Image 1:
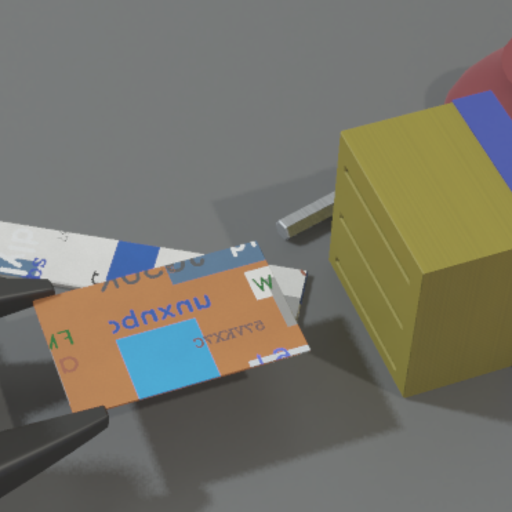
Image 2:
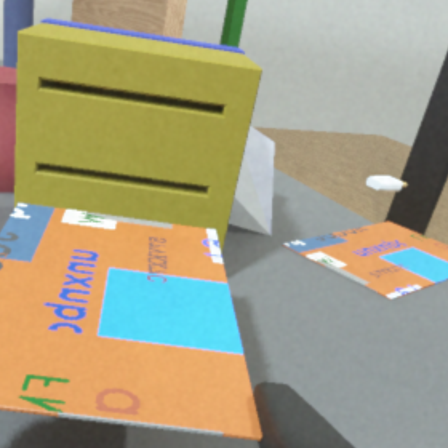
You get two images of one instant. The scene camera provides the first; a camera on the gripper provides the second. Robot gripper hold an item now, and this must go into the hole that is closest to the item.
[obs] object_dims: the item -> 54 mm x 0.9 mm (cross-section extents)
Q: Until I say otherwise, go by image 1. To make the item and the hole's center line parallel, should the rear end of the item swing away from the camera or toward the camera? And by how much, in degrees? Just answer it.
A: toward, 1°

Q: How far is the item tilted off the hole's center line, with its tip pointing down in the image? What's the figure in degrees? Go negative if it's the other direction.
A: 0

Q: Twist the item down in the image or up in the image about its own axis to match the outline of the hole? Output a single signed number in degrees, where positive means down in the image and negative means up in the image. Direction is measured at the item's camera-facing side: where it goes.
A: 0

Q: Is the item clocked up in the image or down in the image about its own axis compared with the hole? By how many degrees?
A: 0°
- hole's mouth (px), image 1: [370, 269]
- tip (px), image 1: [282, 294]
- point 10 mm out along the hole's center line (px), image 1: [344, 276]
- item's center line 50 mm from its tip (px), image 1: [150, 331]
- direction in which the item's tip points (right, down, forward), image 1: [0.94, -0.26, 0.21]
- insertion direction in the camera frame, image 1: [0.94, -0.26, 0.22]
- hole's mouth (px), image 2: [123, 180]
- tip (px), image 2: [117, 217]
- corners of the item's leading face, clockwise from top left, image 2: [24, 203], [210, 229], [209, 232], [23, 206]
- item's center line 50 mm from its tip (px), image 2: [103, 304]
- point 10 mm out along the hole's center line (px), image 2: [121, 189]
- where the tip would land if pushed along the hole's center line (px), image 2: [123, 181]
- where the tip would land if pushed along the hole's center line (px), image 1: [370, 270]
